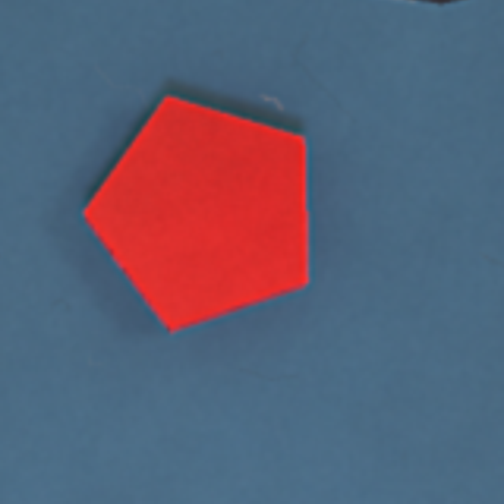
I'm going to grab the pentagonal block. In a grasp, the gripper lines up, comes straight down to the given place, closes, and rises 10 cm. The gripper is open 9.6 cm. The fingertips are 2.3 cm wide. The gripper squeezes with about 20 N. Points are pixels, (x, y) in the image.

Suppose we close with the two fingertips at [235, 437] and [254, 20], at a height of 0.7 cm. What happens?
It's held firmly, and lifts cleanly.
